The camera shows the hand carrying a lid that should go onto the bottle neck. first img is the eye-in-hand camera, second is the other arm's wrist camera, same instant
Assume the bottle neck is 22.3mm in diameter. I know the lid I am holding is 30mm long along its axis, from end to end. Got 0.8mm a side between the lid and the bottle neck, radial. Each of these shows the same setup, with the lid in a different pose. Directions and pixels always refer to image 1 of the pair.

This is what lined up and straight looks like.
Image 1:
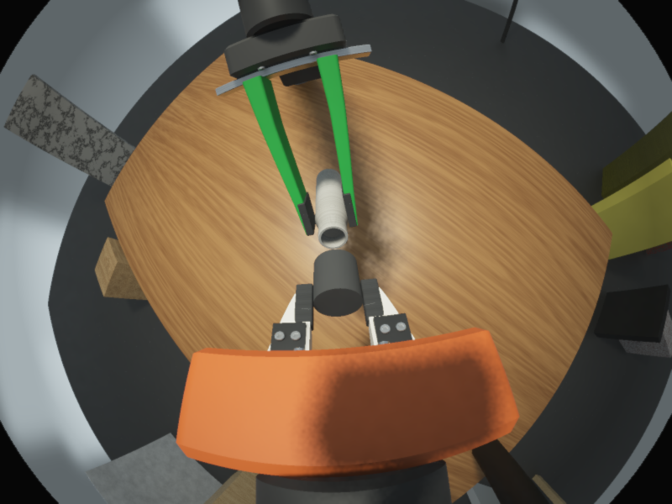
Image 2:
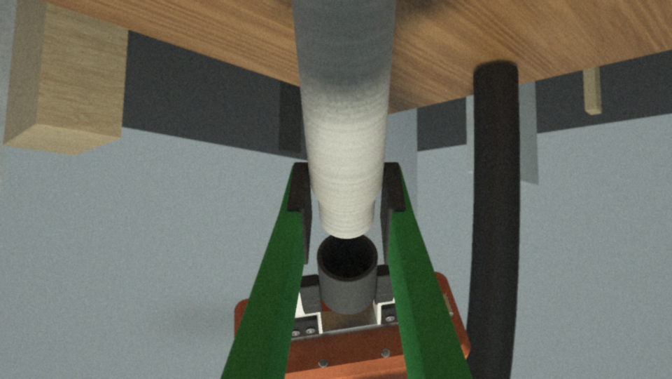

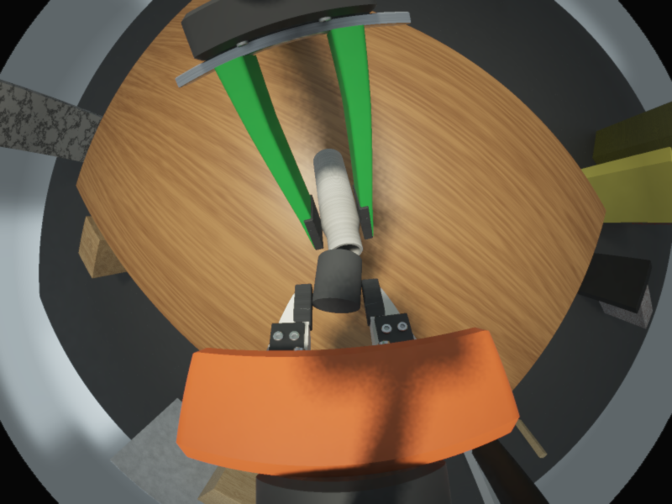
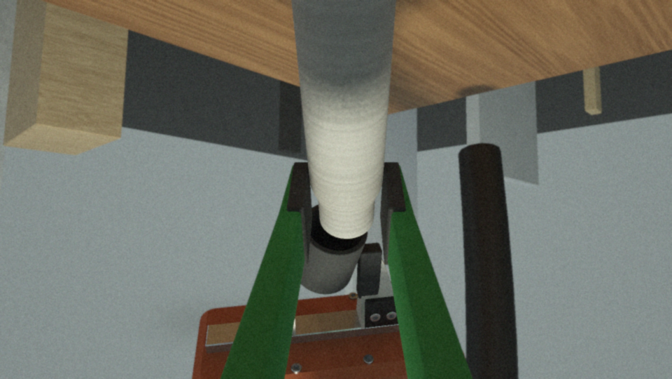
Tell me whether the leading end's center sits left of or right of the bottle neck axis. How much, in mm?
Left, 4.8 mm

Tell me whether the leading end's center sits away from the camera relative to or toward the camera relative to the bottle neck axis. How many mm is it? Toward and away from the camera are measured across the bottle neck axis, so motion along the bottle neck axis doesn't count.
Toward, 0.8 mm

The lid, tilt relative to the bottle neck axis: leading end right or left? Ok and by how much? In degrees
Right, 13 degrees
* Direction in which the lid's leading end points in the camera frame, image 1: [0.09, -0.84, 0.53]
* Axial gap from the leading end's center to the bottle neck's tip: 5.4 mm
